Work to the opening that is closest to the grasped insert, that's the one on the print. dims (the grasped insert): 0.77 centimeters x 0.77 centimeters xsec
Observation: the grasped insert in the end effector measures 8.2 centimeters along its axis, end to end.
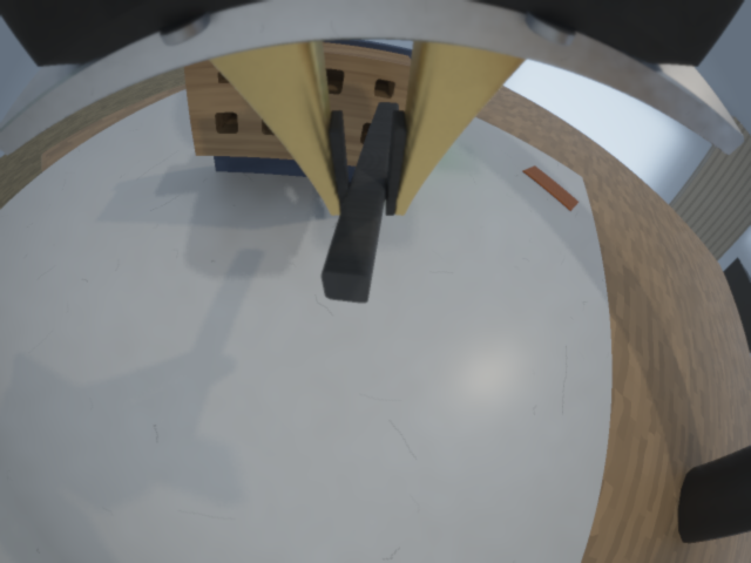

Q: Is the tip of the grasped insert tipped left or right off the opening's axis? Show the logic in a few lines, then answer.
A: Tip at [388, 111]
50 mm back along its center line: [370, 180]
If it were straight, that would be at [403, 187]
The difference has a component of 30.7 px left
At about 4.13 px/mm, that's 30.7 / 4.13 = 7.4 mm
Its tail end leans asin(7.4 / 50) = 9° that way, so its tip points right
=> right
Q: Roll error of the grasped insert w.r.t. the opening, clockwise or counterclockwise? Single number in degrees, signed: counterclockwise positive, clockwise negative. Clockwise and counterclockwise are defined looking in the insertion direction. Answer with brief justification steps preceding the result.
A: Across its tip, its midline runs from [377, 110] to [398, 112]
Matched to the opening, that would run from [378, 109] to [398, 114]
So it's rolled about 11° counterclockwise
=> 11
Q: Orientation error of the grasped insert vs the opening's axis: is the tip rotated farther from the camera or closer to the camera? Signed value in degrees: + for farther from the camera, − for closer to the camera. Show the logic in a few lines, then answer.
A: Tip at [388, 111]
50 mm back along its center line: [370, 180]
If it were straight, that would be at [403, 187]
The difference has a component of 10.9 px closer to the camera
At about 3.33 px/mm, that's 10.9 / 3.33 = 3.3 mm
Its tail end leans asin(3.3 / 50) = 4° that way, so its tip points farther from the camera
=> 4
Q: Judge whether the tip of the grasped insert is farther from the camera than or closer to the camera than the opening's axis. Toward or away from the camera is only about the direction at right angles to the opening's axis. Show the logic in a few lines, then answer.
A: Tip at [388, 111], opening at [384, 89]
Gap along the axis ≈ 17.6 mm
Pushed straight in, it lands at [384, 97]
Its miss has a component of 7.8 px farther from the camera
Scale that way ≈ 2.14 px/mm
Offset = 7.8 / 2.14 = 3.6 mm
=> farther
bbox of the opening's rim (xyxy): [372, 78, 396, 99]
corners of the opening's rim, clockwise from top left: [376, 78], [396, 82], [391, 99], [372, 96]
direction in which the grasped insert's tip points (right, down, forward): [0.14, -0.78, 0.61]
